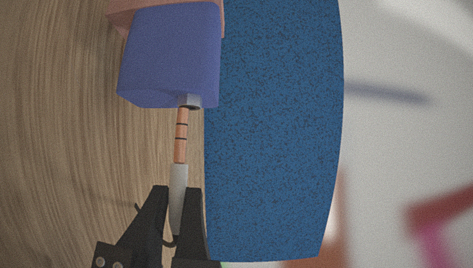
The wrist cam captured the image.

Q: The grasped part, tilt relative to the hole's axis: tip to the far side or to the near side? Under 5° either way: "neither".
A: neither

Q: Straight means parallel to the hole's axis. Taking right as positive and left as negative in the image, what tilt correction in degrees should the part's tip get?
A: -2°

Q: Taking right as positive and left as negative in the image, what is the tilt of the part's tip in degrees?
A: 2°

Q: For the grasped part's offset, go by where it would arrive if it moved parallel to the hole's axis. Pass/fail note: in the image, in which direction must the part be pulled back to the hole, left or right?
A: Right

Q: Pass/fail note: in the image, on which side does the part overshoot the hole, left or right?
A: Left
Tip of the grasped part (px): [183, 107]
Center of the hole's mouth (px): [189, 107]
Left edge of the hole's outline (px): [183, 107]
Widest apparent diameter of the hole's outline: 12 px
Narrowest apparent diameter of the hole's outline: 3 px
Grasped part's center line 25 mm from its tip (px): [179, 154]
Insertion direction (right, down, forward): [0.02, -0.99, 0.13]
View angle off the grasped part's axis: 76°
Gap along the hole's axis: 0 mm
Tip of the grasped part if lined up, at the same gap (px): [189, 108]
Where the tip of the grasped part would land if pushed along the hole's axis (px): [183, 107]
